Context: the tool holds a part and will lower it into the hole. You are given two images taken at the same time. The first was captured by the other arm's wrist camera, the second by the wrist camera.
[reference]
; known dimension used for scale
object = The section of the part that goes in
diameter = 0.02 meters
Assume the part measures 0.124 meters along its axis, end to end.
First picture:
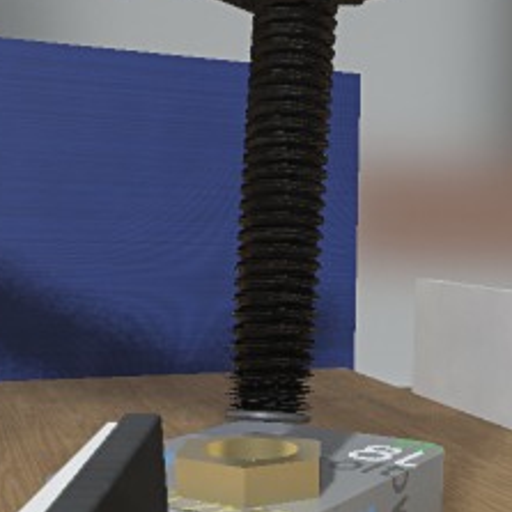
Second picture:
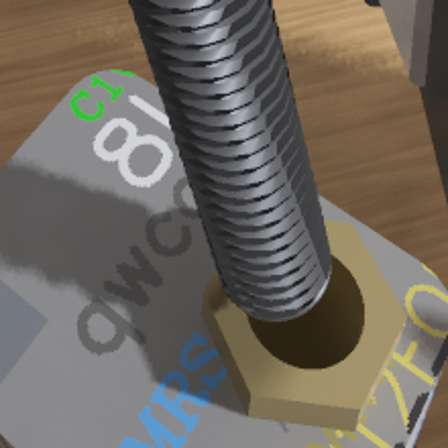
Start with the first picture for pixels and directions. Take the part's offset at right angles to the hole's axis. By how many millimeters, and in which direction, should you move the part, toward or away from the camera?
5.1 mm toward the camera
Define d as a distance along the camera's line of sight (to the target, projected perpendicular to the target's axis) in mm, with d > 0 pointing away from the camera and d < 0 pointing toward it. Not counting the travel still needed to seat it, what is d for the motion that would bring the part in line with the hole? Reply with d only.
-5.1
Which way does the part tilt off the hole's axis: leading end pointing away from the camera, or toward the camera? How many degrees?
13 degrees toward
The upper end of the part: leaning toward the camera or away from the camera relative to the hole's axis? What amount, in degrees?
13 degrees away
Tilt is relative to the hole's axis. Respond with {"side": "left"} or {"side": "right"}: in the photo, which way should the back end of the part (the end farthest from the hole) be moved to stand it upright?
{"side": "left"}
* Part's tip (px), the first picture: [267, 421]
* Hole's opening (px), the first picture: [250, 448]
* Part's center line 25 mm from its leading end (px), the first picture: [275, 310]
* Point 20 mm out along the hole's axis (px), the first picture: [251, 358]
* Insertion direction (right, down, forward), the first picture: [-0.03, 0.98, 0.17]
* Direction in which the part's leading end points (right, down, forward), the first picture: [-0.06, 1.00, -0.06]
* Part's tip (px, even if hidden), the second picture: [275, 265]
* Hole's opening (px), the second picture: [304, 303]
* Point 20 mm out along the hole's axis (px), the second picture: [316, 244]
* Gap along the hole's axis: 5.1 mm
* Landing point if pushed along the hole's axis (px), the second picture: [273, 279]
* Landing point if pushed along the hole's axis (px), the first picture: [267, 443]
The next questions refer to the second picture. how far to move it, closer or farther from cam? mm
closer, 2.3 mm
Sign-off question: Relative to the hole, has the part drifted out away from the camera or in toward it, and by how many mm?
Out away from the camera, 2.3 mm
